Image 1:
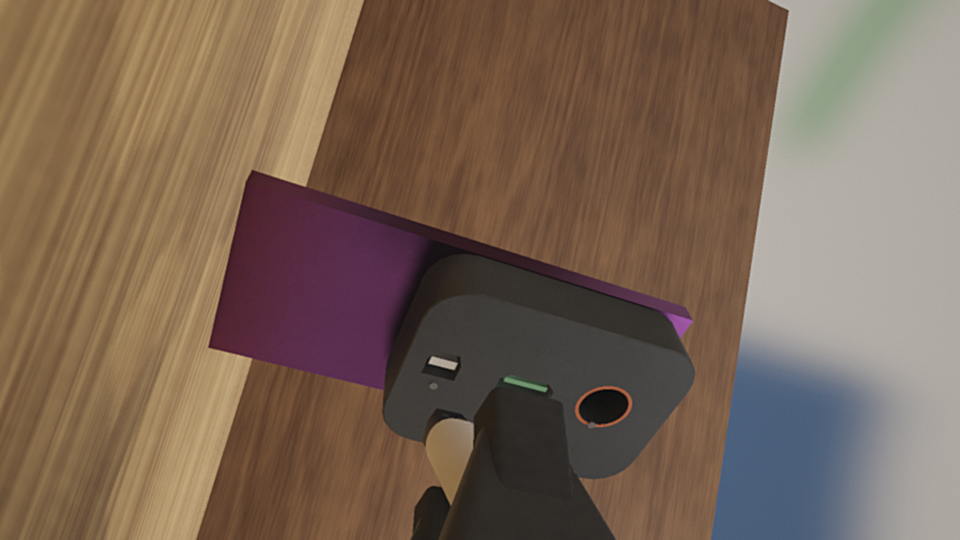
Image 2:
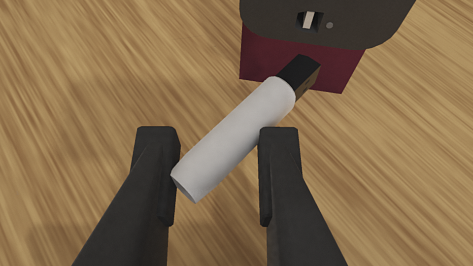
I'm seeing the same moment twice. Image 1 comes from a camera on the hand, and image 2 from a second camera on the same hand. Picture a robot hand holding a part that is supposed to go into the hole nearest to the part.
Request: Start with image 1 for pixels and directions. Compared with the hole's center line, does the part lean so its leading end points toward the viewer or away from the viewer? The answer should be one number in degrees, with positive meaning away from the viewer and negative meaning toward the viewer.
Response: +32

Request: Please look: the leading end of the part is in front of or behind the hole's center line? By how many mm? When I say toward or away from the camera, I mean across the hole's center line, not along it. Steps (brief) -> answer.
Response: Image 1: leading end at (444, 427), hole at (443, 365)
Image 2: leading end at (307, 66), hole at (308, 22)
Let g be the gap along the axis, d the offset away from image 1's camera, and s the offset to the right in image 1
s ≈ 0.0 mm
In image 1 it looks 12.9 mm out along the axis: 0.67 g + 0.74 d = 12.9
In image 2 it looks 0.8 mm across the axis (right is positive): 0.98 d - 0.2 s = 0.8
Solving: g = 18.4 mm, d = 0.8 mm
Final answer: Behind, 0.8 mm

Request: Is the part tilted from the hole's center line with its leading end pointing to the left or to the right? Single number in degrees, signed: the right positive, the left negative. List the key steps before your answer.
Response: Leading end at (444, 427)
20 mm back along its center line: (463, 457)
If it were straight, that would be at (446, 509)
The difference has a component of 18.3 px to the right
At about 5.48 px/mm, that's 18.3 / 5.48 = 3.3 mm
Its back end leans asin(3.3 / 20) = 9° that way, so its leading end points to the left
Final answer: -9
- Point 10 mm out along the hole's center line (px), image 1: (443, 396)
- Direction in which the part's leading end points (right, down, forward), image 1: [-0.23, -0.03, 0.97]
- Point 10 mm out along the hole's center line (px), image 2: (306, 45)
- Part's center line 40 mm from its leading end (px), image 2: (207, 164)
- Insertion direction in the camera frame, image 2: [0.16, -0.87, 0.47]
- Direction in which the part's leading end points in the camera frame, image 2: [0.68, -0.66, 0.34]
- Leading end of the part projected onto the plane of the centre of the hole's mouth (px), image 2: (310, 21)
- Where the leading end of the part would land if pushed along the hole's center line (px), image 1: (443, 368)
